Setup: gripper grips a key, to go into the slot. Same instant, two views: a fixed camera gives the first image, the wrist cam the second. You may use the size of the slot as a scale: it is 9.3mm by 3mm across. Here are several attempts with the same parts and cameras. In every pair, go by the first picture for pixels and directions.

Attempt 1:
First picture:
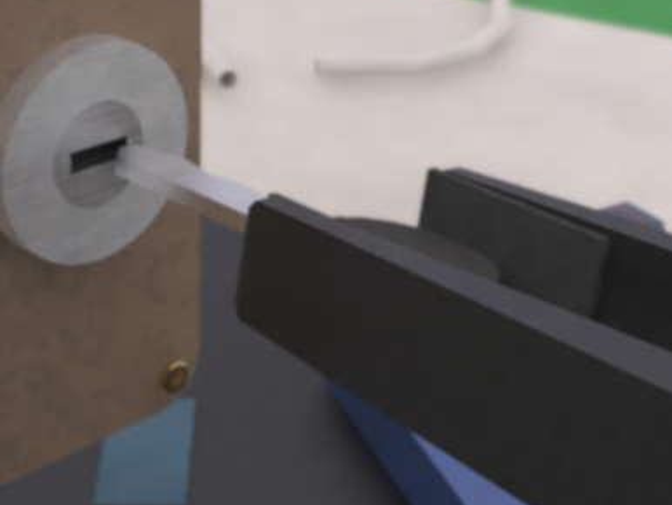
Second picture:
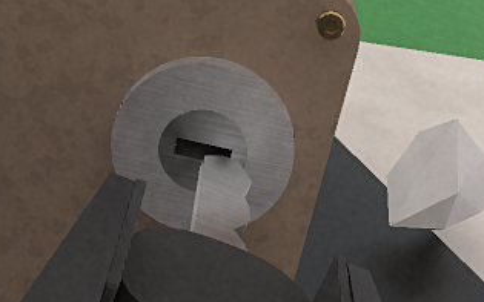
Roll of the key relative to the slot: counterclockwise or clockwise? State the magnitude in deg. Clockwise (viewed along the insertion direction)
Clockwise, 10°
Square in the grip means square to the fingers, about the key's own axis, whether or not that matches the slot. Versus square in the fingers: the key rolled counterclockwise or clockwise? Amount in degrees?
0°
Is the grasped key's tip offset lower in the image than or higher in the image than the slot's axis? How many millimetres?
Higher, 1.5 mm
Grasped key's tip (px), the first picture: [126, 154]
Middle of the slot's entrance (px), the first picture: [98, 154]

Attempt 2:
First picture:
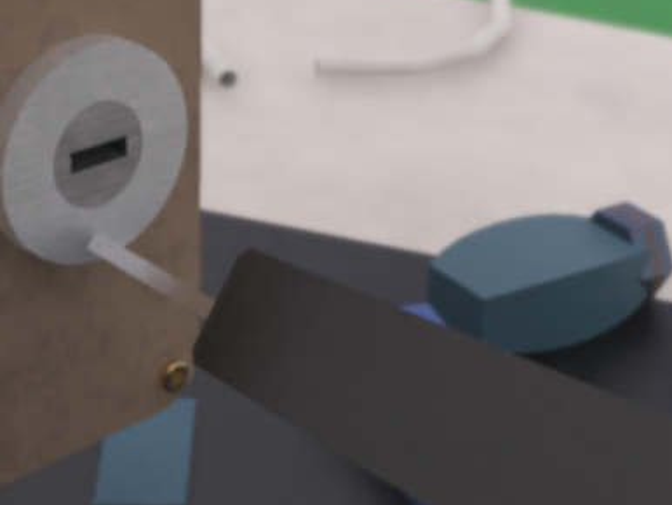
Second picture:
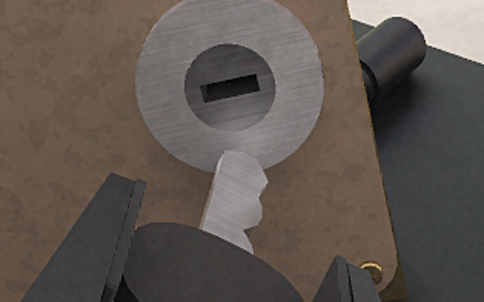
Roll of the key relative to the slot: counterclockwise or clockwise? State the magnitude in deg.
Clockwise, 41°
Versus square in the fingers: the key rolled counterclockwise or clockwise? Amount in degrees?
Clockwise, 5°
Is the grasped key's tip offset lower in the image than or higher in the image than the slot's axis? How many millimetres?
Lower, 10.6 mm
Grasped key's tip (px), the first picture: [99, 245]
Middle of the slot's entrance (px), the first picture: [98, 154]

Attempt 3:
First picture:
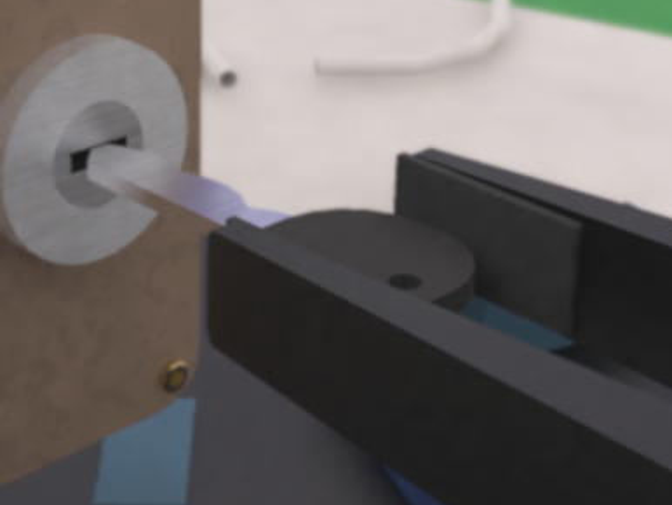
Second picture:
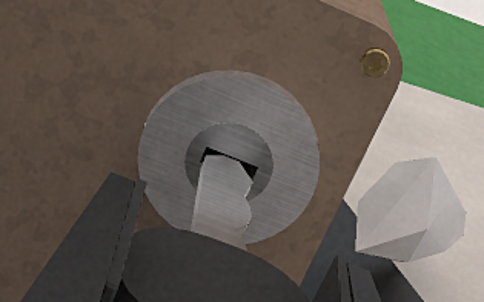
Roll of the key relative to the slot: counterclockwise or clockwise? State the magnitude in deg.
0°
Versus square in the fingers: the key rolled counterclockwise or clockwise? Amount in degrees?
0°
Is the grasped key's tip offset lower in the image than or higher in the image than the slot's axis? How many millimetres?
0.0 mm
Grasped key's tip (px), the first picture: [99, 155]
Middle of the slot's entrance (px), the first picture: [98, 154]

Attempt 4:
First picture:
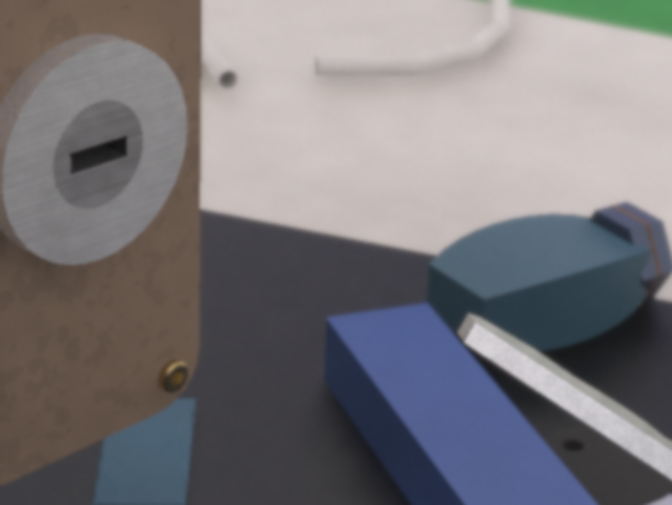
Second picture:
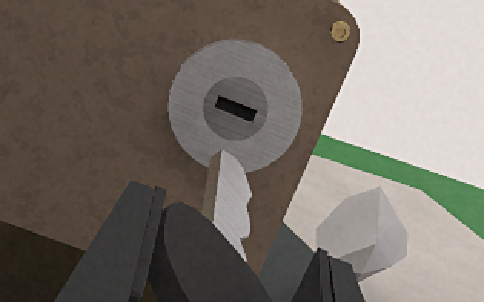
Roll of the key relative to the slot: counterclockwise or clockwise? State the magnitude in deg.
Clockwise, 31°
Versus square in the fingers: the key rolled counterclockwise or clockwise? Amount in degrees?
Clockwise, 31°
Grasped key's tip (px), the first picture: [468, 325]
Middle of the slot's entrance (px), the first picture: [98, 154]
